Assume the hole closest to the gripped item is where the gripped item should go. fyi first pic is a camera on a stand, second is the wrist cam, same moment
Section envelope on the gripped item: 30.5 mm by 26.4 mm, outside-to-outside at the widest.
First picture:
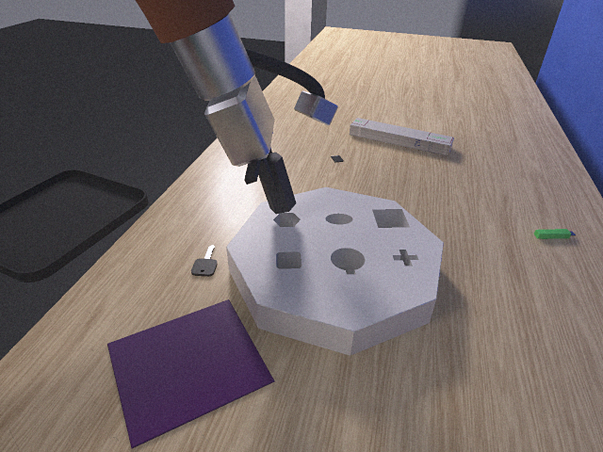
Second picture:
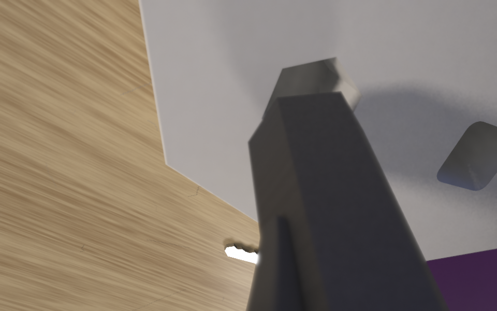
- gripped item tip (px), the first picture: (283, 205)
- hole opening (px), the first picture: (286, 219)
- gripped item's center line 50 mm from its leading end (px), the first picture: (270, 167)
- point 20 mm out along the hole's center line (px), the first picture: (286, 204)
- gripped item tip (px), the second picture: (305, 136)
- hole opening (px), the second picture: (312, 107)
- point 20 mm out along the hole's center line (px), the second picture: (339, 137)
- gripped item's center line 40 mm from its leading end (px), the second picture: (349, 278)
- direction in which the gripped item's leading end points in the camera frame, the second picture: [-0.09, -0.70, 0.71]
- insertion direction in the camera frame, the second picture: [-0.19, -0.50, 0.85]
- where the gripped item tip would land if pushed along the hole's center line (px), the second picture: (290, 113)
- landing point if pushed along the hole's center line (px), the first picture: (283, 216)

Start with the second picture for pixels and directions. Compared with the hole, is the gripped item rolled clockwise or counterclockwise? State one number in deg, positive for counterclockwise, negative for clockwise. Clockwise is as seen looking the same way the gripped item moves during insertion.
-4.1

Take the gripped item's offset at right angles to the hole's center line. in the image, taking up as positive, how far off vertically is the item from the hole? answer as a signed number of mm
-1.6 mm

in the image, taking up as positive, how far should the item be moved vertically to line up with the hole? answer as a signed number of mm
+1.6 mm

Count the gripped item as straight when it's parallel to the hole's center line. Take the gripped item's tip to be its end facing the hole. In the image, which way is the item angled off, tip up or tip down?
Tip up

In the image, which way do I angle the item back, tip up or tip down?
Tip down

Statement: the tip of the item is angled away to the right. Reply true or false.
true

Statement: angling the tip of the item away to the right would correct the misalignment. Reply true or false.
false

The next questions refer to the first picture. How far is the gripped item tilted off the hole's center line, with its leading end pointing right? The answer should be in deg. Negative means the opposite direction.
14.9

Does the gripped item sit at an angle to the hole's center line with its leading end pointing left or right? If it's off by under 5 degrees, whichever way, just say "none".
right
